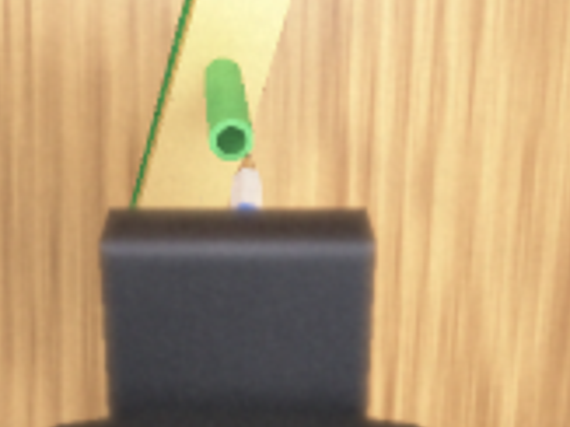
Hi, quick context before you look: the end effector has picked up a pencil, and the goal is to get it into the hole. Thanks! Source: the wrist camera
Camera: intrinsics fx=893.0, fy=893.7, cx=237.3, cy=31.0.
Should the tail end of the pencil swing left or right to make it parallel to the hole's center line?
Right
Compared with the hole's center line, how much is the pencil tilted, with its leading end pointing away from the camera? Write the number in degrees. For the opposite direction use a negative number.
0.7
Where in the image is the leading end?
[247, 154]
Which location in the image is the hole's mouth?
[231, 140]
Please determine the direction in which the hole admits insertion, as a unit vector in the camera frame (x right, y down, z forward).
[-0.06, -0.29, 0.95]
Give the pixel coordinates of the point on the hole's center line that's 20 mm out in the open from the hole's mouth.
[236, 175]
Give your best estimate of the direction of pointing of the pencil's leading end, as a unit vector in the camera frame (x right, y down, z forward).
[0.03, -0.29, 0.96]
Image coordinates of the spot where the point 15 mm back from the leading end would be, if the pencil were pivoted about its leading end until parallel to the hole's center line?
[252, 181]
